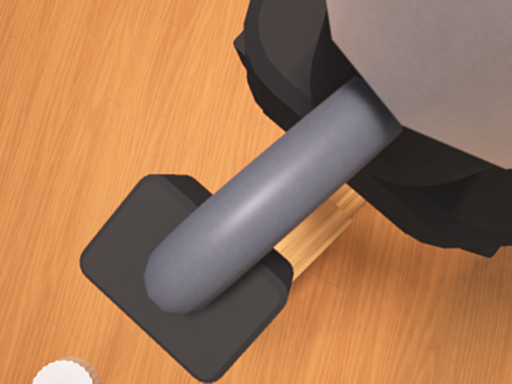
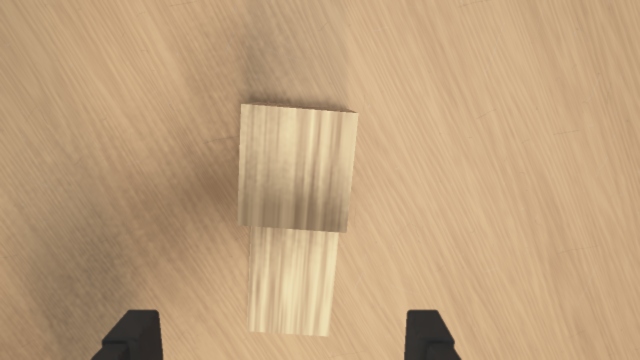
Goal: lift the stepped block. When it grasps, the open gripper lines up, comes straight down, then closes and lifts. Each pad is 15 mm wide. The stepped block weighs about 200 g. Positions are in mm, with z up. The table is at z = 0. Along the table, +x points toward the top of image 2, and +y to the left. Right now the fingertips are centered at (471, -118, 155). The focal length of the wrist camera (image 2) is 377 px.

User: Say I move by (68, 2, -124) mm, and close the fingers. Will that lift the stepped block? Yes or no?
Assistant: Yes
